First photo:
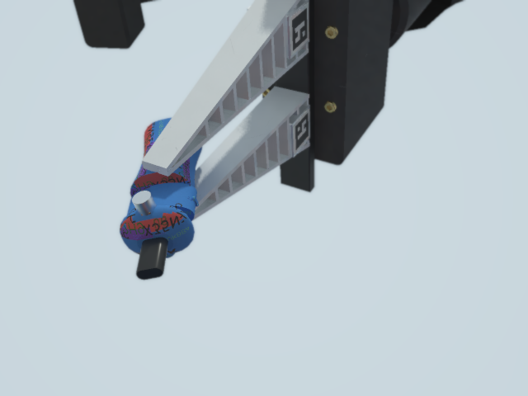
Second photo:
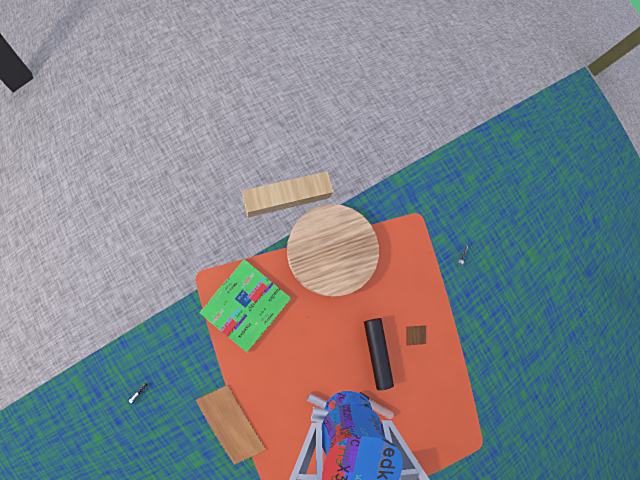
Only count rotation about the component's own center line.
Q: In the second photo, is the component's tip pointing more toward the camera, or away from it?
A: away
